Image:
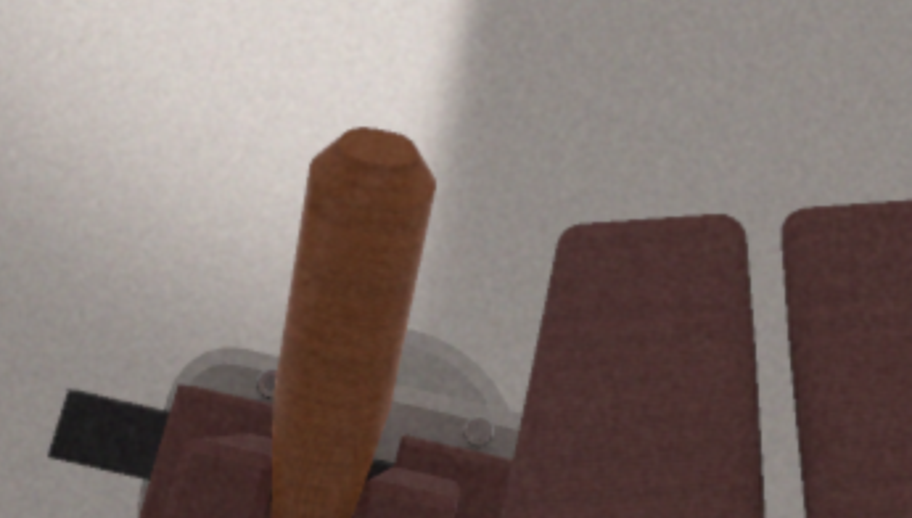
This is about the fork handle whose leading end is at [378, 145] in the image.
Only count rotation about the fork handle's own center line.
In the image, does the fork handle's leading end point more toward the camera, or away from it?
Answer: toward
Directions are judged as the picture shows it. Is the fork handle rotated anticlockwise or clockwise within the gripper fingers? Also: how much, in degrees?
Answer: anticlockwise, 5.1 deg
